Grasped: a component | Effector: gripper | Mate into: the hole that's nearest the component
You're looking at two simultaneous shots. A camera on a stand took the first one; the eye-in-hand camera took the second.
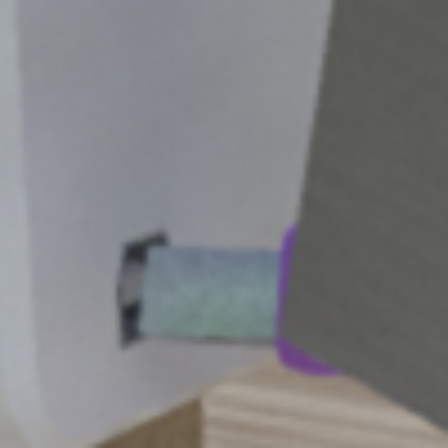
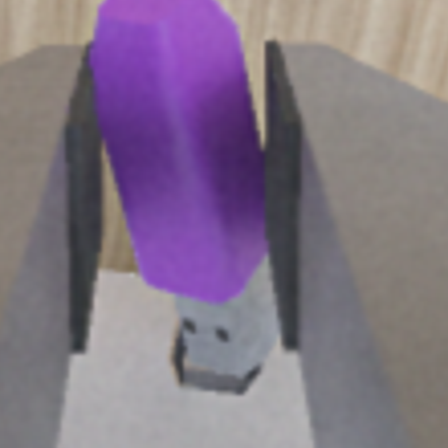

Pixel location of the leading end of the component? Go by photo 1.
(157, 293)
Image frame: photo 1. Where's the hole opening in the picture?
(146, 286)
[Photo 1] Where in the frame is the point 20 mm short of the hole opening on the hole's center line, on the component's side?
(361, 307)
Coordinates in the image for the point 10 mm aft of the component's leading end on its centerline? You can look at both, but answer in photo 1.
(273, 298)
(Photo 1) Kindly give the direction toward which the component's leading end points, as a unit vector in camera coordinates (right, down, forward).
[-0.97, -0.06, 0.23]
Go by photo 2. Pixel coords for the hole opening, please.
(216, 357)
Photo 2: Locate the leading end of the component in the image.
(233, 345)
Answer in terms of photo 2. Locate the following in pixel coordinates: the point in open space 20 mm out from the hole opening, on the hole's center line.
(217, 207)
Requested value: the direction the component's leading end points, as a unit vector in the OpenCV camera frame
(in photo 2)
[0.18, 0.78, 0.60]
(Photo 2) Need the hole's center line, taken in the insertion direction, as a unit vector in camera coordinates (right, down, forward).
[0.00, 0.78, 0.63]
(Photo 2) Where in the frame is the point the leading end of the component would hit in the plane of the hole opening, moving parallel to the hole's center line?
(233, 359)
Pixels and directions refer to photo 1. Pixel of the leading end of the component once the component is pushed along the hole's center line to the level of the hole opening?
(136, 291)
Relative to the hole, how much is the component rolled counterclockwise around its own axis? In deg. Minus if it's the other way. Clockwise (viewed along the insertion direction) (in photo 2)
-19
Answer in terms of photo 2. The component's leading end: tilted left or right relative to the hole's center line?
right
